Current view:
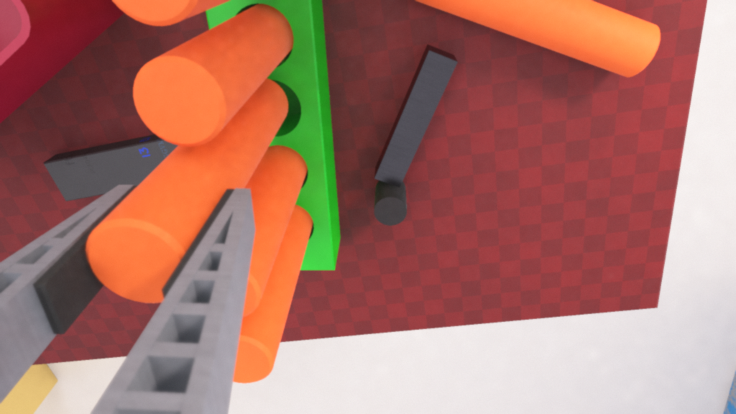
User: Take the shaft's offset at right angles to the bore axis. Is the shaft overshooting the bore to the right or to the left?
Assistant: left

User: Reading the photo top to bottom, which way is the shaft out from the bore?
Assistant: Toward the top

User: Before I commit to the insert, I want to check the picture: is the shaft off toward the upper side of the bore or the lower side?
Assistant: It's off toward the upper side in the picture.
